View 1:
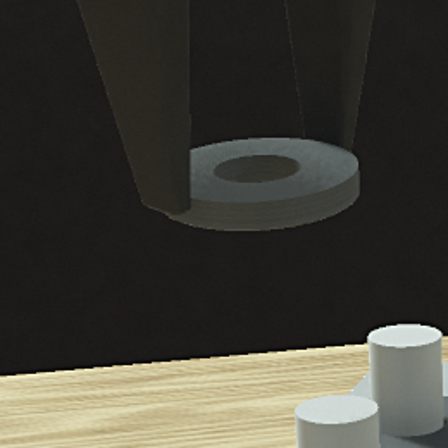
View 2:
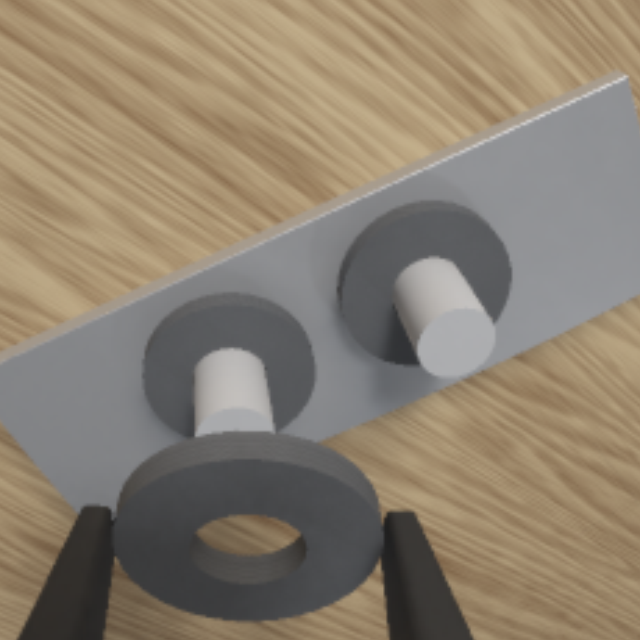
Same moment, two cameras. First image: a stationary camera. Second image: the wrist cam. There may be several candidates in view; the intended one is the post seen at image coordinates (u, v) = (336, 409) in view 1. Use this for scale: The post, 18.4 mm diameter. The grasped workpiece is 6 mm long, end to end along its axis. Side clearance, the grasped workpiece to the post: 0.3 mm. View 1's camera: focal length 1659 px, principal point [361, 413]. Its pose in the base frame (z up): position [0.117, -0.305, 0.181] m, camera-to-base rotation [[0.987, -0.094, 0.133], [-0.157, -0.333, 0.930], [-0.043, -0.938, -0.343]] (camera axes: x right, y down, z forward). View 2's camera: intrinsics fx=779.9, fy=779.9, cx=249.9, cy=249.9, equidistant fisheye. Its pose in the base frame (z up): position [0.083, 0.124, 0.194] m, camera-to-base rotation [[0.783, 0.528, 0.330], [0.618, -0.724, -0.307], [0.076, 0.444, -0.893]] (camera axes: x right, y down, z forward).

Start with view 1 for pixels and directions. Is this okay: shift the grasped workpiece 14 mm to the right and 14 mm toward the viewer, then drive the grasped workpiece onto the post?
Not yet. Tilt the grasped workpiece's back end 7 deg away from the viewer, pivoting on its leading end. Then make that move, and slide it straight on.
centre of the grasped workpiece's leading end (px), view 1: [259, 196]
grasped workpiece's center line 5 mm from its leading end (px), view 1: [257, 174]
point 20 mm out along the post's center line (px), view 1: [331, 322]
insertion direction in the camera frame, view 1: [0.04, 0.94, 0.34]
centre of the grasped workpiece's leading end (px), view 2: [248, 521]
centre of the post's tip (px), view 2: [235, 439]
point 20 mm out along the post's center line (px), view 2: [241, 500]
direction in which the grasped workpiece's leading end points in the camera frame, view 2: [0.01, -0.51, 0.86]
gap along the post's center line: 45 mm
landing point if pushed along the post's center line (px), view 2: [232, 368]
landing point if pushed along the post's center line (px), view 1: [271, 391]
